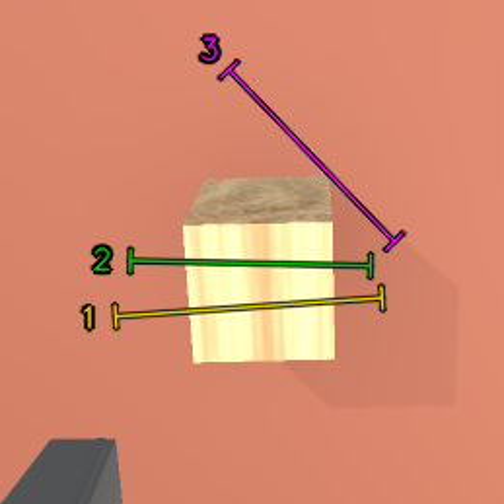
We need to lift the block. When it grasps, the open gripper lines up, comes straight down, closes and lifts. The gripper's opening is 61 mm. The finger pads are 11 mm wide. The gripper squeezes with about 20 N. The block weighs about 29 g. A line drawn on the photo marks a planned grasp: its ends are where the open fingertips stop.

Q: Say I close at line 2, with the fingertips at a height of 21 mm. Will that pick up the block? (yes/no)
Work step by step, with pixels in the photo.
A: Open fingertips: [130, 260] and [370, 265]
Way in: clear.
The fingers overlap it by 21 mm from their tips.
Width at the pads: 33 mm
Once gripped, the pads press on it head-on.
Weight: about 29 g
Center of mass: [265, 263], 1 mm horizontally from the middle of where it's gripped
The pads can hold that.
Answer: yes
